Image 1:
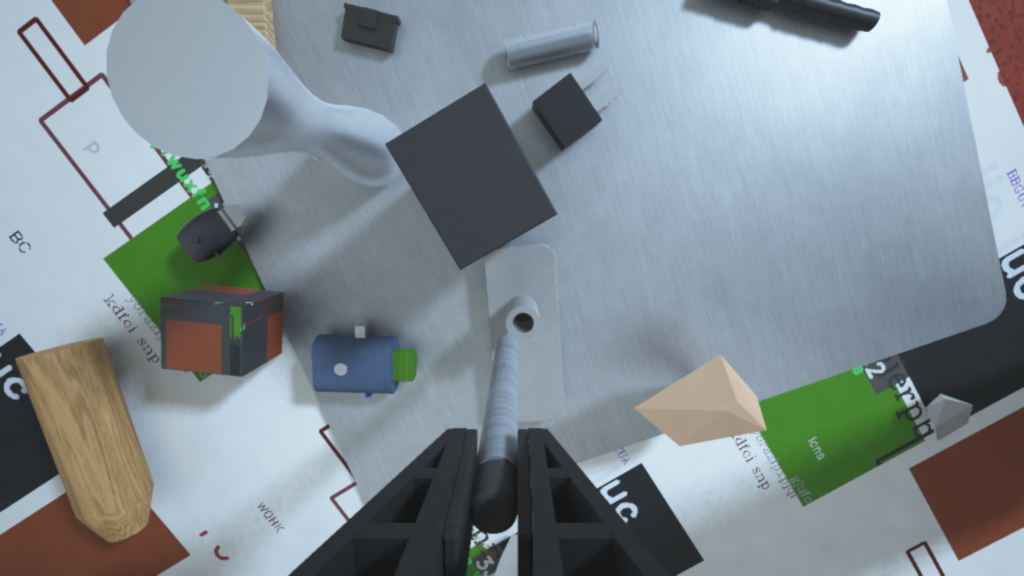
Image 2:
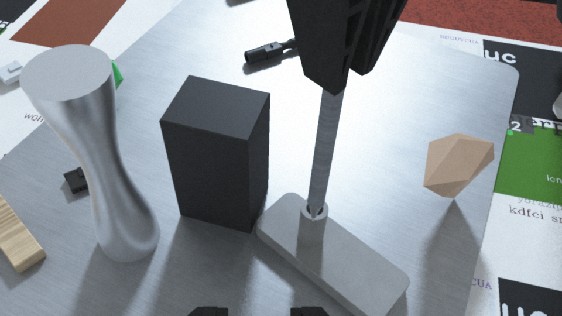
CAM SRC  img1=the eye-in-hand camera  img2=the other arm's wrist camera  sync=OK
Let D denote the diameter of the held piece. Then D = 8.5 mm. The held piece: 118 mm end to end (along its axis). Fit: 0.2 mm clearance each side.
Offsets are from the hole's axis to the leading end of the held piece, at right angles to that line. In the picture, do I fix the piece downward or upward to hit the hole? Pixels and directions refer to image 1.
Fix it upward in the picture.
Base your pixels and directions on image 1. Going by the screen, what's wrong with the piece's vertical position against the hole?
It's low
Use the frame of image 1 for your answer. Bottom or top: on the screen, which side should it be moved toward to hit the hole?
top
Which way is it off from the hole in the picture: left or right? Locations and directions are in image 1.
Left
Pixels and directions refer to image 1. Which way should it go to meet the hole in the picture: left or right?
Right
